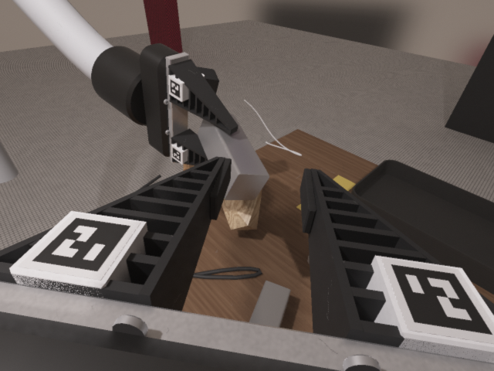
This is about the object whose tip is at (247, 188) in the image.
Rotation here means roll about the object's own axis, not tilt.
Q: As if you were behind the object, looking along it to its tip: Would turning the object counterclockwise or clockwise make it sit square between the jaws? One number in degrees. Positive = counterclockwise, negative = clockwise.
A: -16
